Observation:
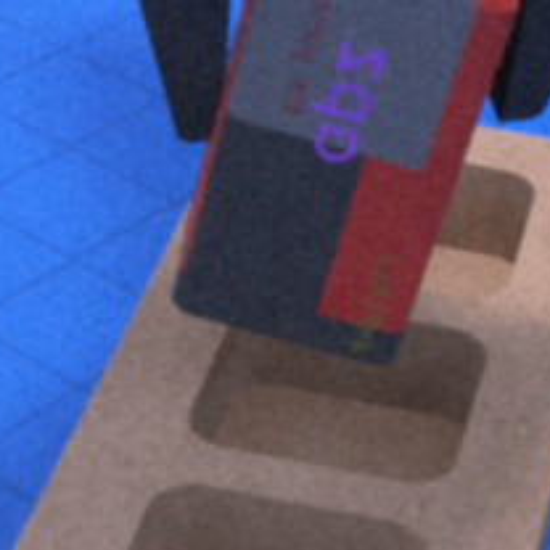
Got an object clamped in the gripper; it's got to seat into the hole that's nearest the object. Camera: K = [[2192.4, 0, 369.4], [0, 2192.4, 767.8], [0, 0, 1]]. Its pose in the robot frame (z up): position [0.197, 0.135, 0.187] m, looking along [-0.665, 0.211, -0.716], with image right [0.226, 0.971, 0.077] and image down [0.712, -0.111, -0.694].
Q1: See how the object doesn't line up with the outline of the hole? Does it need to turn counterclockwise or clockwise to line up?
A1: clockwise
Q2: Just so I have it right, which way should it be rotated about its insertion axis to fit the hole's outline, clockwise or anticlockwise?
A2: Clockwise
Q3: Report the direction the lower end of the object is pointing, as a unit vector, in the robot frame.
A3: [-0.03, -0.20, -0.98]
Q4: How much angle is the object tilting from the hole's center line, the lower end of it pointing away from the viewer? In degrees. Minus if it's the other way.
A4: -1
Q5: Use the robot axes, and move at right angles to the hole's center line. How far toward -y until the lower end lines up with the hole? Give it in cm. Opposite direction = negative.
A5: -0.62
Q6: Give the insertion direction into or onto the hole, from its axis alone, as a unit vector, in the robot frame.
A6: [0.00, 0.00, -1.00]
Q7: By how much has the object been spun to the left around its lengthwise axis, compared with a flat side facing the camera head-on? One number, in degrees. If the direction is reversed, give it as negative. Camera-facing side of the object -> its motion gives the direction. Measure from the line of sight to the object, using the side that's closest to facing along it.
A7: -5
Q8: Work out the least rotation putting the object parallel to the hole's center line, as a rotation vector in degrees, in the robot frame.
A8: [11, -2, 0]
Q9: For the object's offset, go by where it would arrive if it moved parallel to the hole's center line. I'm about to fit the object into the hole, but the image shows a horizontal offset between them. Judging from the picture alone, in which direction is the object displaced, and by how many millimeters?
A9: Left, 7.4 mm.
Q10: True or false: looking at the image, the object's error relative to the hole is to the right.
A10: False
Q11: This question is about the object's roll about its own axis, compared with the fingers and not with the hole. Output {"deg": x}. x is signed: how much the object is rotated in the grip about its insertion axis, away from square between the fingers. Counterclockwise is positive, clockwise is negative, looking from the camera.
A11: {"deg": -17}
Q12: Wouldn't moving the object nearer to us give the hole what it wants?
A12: Yes
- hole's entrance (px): x=341, y=385
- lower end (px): x=290, y=279
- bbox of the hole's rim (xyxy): [177, 289, 493, 490]
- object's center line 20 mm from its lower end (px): x=332, y=140
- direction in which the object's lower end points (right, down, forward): [-0.27, 0.68, 0.68]
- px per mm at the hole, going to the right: 7.7
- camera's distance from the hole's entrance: 28.8 cm
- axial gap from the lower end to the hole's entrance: 1.29 cm
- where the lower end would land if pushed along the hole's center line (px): x=285, y=363
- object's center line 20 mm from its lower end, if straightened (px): x=299, y=136
